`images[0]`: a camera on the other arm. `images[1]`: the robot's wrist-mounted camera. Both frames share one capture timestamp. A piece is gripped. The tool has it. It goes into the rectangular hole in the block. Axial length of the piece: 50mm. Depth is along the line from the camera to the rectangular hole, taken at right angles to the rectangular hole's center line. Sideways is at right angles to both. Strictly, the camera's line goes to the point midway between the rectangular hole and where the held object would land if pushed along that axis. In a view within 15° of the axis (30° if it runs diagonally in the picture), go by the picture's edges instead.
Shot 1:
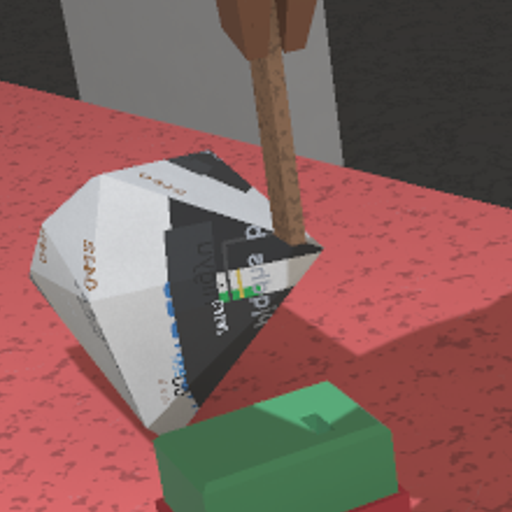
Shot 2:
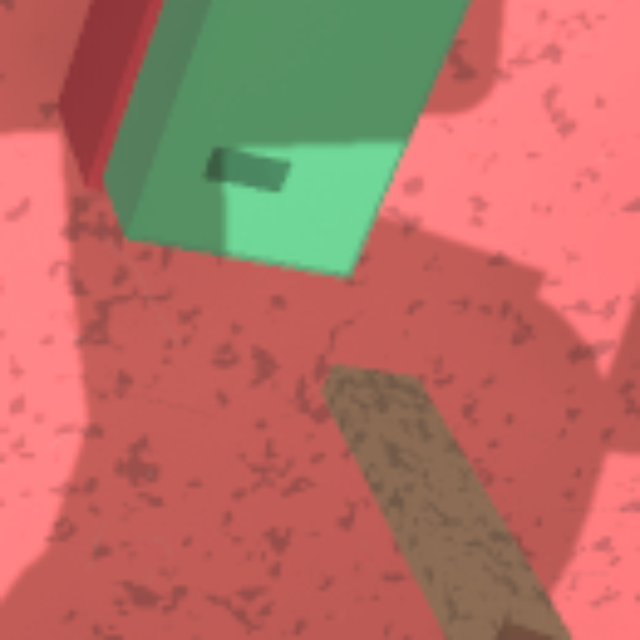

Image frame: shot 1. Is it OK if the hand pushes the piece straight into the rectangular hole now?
Yes. It's lined up and straight, so slide it straight in.
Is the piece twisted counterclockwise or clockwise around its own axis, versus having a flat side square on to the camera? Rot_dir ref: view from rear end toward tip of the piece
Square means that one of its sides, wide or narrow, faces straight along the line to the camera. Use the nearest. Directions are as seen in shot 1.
counterclockwise
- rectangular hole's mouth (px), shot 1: [316, 422]
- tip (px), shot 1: [289, 238]
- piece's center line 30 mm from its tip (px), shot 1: [269, 87]
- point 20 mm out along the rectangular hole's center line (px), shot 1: [304, 334]
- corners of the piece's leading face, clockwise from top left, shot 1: [273, 234], [288, 230], [306, 242], [291, 246]
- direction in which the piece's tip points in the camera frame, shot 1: [0.08, 0.91, 0.42]
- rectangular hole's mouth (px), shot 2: [248, 171]
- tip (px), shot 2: [369, 384]
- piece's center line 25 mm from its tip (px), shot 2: [472, 571]
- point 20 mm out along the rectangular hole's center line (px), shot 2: [300, 265]
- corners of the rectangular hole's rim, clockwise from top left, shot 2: [215, 148], [292, 164], [280, 194], [203, 178]
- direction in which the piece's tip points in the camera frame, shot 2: [-0.35, -0.58, 0.73]
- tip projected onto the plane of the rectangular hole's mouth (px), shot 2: [251, 172]
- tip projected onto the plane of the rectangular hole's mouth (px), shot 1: [316, 421]
